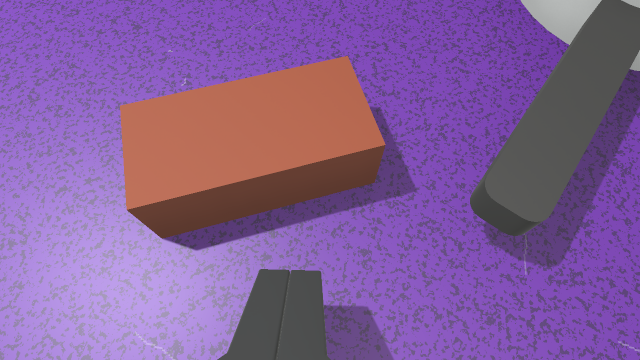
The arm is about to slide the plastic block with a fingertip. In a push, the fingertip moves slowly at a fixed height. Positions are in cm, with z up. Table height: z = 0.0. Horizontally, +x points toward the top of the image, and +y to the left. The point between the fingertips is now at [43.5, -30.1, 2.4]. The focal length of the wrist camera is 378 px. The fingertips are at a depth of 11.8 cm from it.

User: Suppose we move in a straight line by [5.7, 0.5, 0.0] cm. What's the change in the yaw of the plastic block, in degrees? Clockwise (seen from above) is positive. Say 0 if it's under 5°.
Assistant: -10
